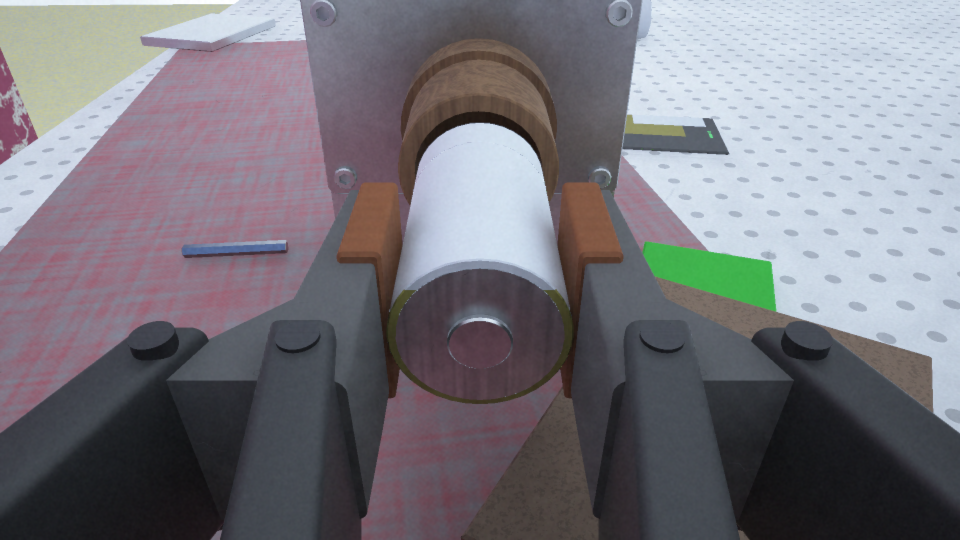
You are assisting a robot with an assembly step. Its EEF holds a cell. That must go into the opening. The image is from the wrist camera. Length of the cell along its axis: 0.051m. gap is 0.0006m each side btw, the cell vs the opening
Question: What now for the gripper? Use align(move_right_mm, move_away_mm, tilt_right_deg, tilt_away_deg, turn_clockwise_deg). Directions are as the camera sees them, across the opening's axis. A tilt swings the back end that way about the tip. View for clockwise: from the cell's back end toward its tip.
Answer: align(-0.3, 0.1, 0, 0, 0)
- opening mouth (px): (478, 173)
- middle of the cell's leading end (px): (479, 183)
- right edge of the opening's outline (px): (542, 173)
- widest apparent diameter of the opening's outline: 127 px
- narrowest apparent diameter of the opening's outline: 117 px
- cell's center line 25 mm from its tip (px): (479, 245)
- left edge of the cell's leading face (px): (416, 182)
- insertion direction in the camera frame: [0.00, -0.56, 0.83]
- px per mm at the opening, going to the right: 4.7
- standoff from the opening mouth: 4.8 mm
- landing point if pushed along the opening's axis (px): (479, 173)
